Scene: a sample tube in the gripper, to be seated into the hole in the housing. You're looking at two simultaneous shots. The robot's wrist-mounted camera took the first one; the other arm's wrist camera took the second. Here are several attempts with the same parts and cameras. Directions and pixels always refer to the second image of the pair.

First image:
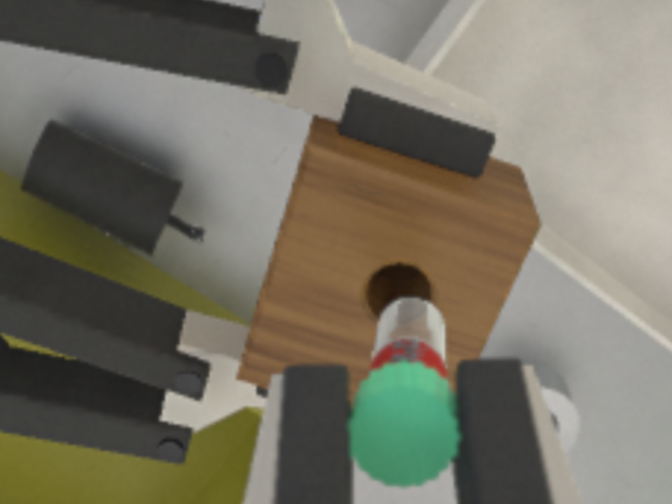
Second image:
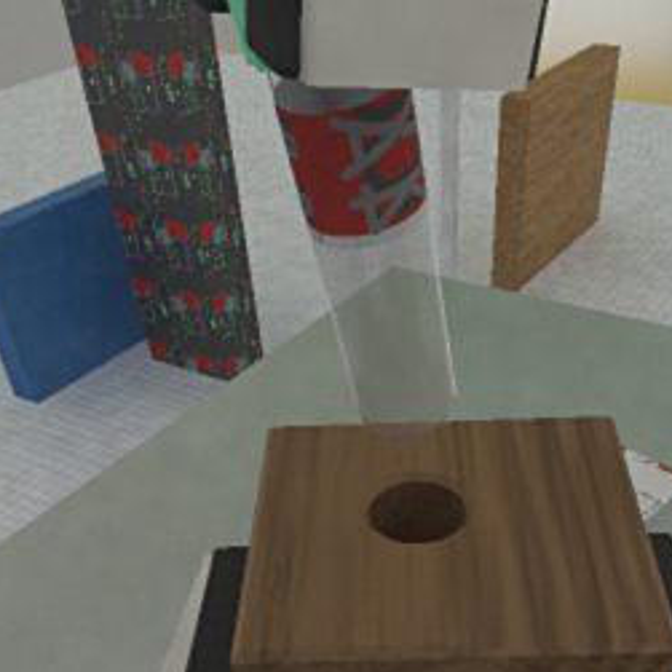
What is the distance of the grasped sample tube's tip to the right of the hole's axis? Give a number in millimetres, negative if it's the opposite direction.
-1

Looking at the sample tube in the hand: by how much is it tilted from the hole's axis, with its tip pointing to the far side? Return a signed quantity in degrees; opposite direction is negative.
5.6

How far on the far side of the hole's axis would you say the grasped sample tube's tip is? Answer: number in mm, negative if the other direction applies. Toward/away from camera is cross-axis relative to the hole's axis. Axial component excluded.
2

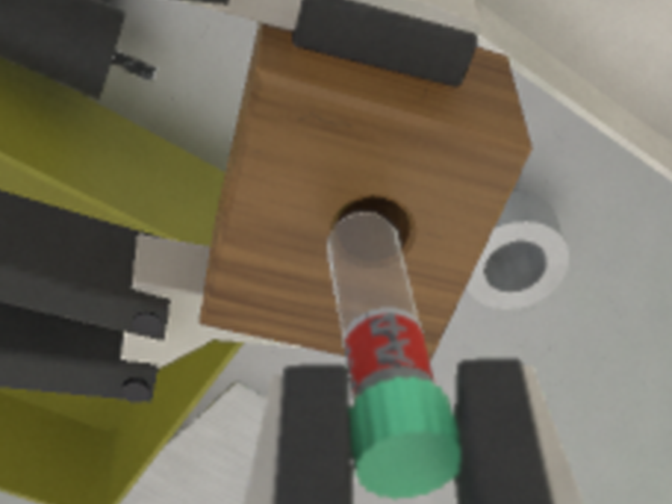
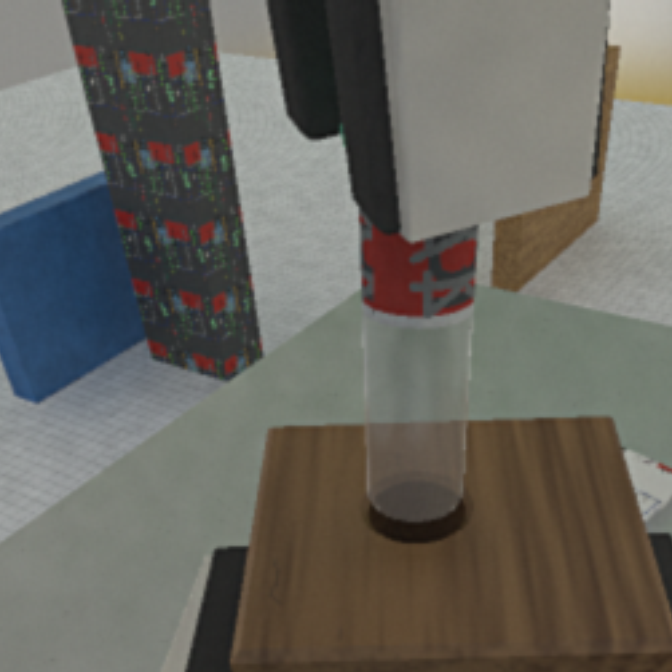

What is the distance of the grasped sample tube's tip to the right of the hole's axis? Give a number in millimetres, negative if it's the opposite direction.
0

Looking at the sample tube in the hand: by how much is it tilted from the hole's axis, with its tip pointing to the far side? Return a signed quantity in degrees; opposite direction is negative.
-7.7

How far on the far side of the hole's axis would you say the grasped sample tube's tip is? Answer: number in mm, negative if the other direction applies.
-2

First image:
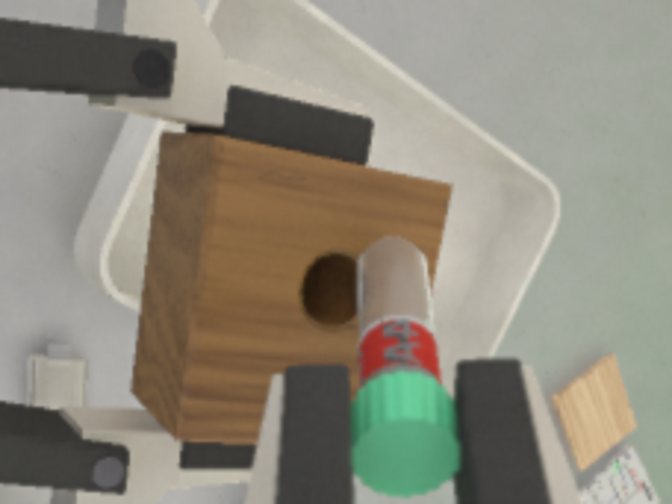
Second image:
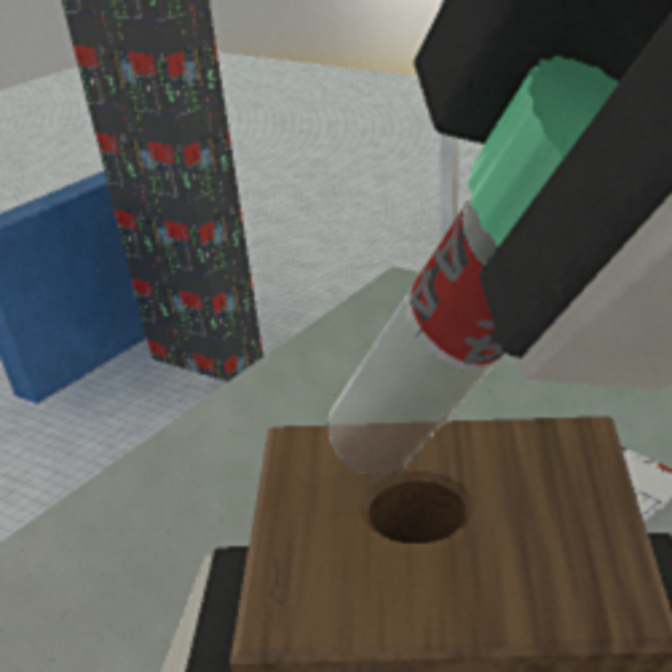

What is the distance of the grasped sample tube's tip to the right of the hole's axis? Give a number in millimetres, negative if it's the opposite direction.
-5

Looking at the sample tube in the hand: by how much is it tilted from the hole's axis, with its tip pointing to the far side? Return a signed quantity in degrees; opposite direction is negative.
21.1

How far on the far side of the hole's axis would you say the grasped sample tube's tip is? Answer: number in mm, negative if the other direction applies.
5

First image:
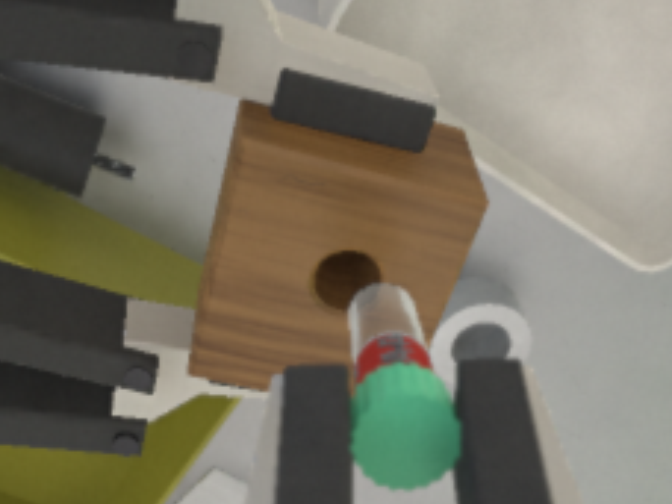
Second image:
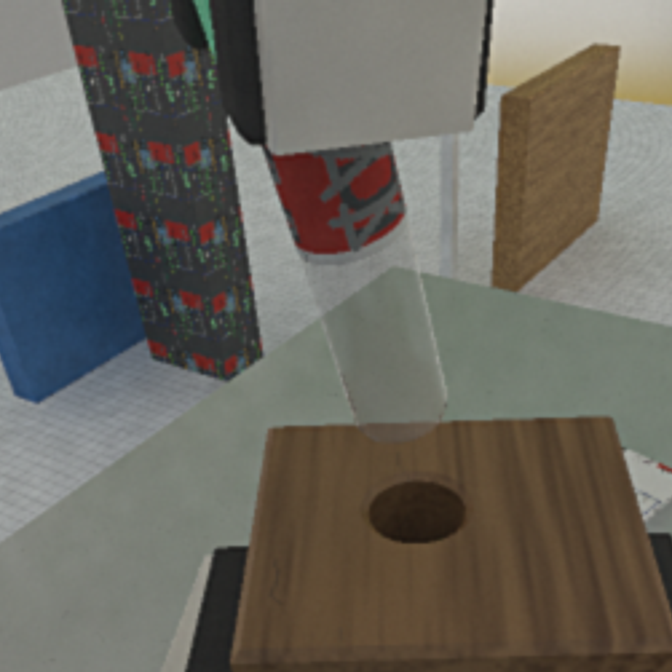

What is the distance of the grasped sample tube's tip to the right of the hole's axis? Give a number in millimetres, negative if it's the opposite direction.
-1

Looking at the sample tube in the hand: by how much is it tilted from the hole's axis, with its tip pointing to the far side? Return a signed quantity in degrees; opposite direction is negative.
3.9

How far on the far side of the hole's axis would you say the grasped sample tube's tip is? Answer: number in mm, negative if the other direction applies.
4

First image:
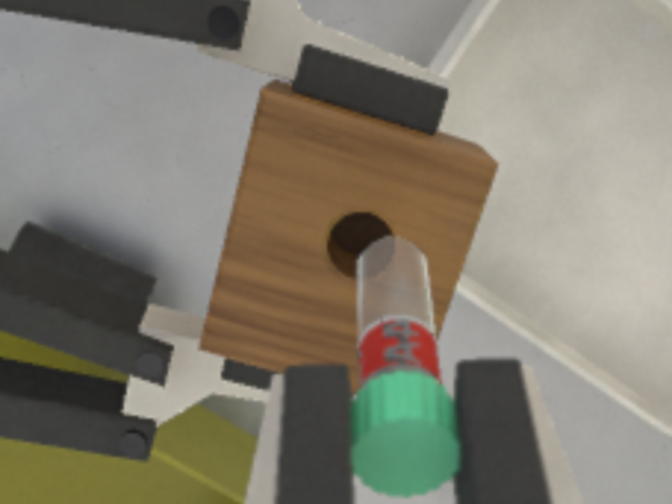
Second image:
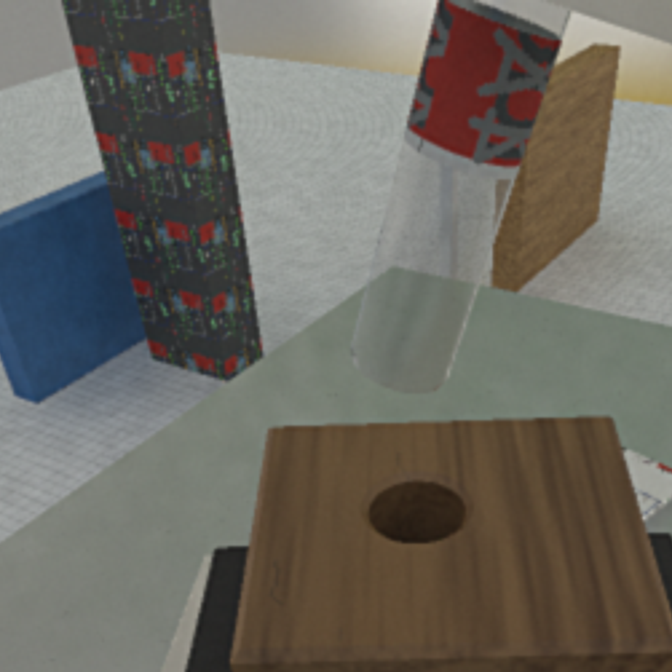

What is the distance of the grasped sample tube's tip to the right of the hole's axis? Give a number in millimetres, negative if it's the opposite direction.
-2

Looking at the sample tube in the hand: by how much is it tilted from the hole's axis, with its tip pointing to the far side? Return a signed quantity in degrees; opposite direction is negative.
-6.0

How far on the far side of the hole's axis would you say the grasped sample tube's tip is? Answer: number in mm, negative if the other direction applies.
4

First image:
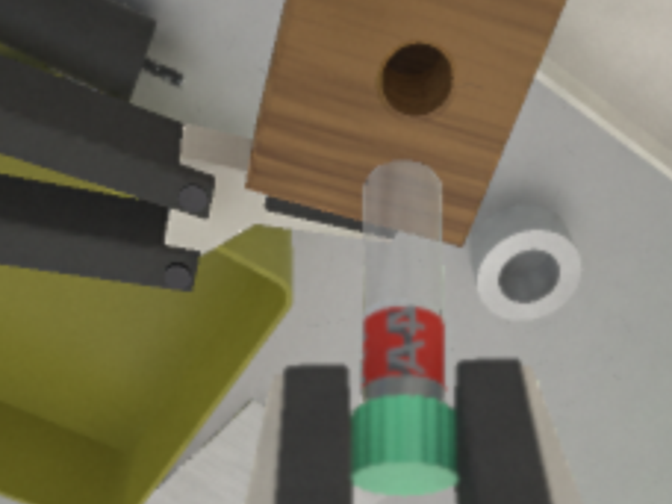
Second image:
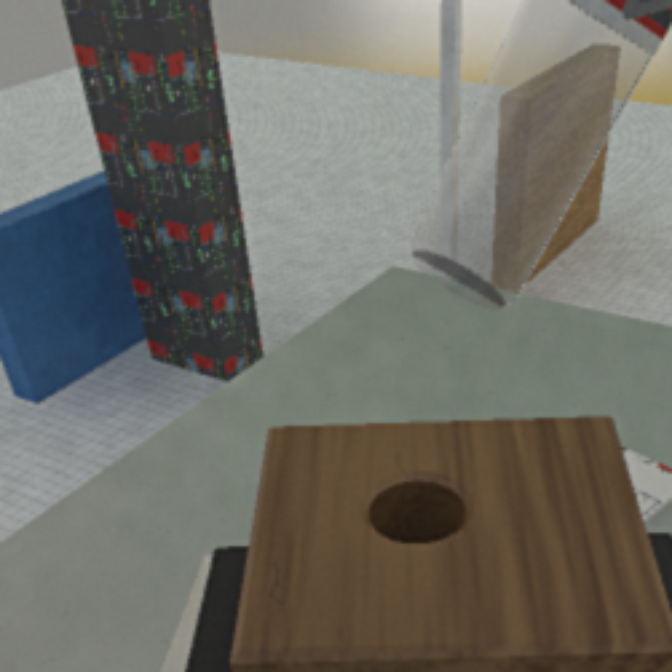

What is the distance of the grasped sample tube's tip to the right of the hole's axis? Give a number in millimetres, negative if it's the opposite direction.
4

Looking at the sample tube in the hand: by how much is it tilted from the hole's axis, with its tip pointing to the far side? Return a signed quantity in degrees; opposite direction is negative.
-8.7

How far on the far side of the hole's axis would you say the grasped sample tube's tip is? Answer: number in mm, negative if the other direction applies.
-2
